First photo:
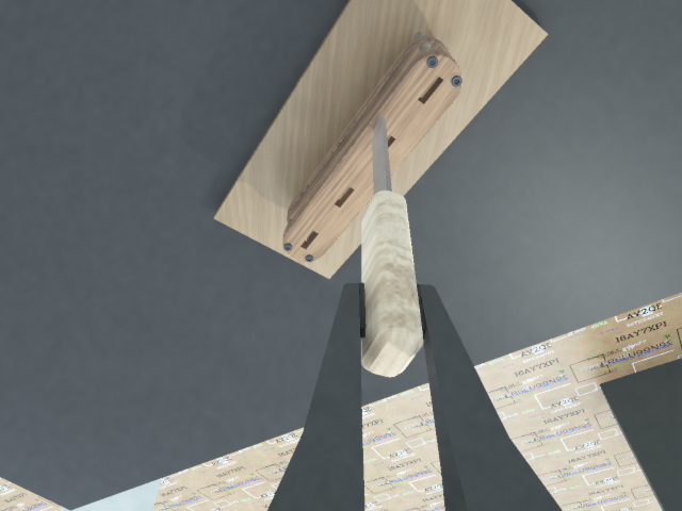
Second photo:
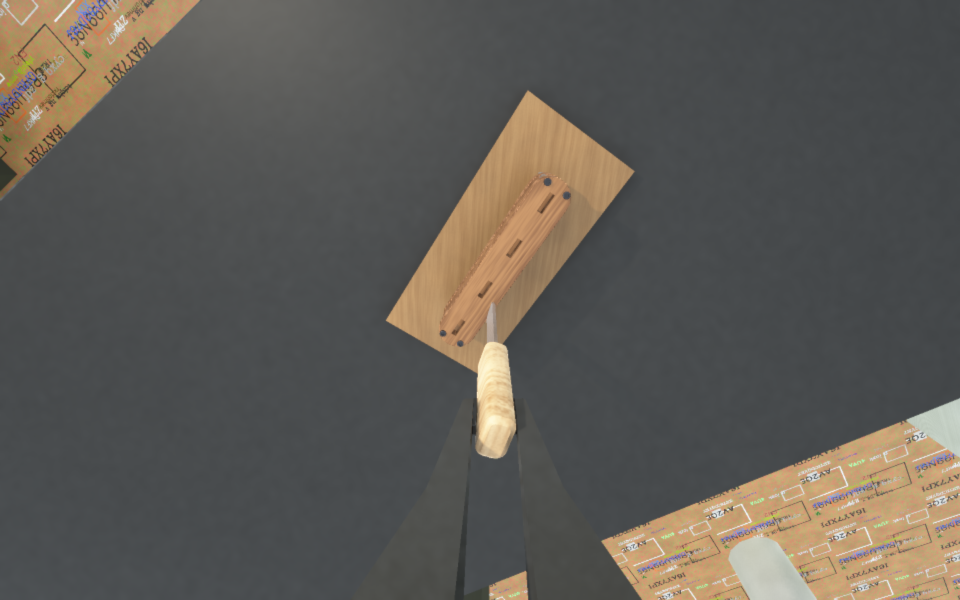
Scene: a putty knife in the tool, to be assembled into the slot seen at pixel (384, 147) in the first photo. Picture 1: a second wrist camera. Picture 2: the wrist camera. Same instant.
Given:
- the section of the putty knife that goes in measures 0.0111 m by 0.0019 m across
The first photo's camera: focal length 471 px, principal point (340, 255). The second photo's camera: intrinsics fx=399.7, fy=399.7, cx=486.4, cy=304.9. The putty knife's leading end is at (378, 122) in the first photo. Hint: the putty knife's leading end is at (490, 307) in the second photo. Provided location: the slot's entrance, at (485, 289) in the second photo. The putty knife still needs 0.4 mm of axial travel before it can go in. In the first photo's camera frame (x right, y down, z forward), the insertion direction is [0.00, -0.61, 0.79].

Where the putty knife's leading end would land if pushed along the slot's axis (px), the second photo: (490, 307)

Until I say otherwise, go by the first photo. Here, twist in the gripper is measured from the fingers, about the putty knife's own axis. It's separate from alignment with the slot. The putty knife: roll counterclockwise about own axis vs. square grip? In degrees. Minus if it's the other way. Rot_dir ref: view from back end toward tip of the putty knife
-19
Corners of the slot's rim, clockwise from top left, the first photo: (389, 134), (395, 139), (378, 159), (372, 155)

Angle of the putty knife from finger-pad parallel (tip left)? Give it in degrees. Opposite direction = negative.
-1
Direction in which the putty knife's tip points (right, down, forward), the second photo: [0.00, -0.34, 0.94]
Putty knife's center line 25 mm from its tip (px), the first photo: (379, 148)

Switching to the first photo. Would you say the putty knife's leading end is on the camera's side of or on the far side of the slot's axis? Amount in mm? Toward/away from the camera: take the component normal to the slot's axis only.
12.6 mm to the camera's side

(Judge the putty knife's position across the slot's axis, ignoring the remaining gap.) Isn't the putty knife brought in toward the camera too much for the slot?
Yes
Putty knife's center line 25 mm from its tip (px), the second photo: (491, 322)

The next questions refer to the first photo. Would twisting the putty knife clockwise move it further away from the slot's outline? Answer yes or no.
No

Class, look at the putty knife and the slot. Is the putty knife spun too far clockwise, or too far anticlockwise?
anticlockwise

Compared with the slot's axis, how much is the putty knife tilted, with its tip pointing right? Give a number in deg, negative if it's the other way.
+2

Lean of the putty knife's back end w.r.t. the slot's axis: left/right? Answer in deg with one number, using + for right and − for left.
-2

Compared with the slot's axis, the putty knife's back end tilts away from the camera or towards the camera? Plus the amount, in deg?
2° away

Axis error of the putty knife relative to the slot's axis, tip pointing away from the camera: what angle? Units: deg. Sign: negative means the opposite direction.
-2
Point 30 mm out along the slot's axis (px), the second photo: (483, 307)
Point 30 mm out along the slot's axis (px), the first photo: (389, 178)
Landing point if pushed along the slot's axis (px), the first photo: (378, 122)
